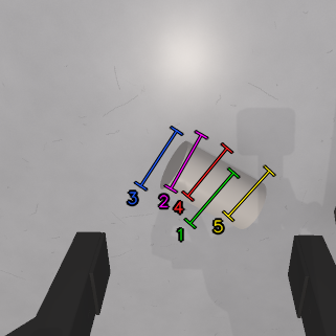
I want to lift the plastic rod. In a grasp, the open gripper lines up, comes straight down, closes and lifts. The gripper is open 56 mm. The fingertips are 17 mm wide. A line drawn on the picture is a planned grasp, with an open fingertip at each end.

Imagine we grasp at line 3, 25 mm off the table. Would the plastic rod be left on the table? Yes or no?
Yes
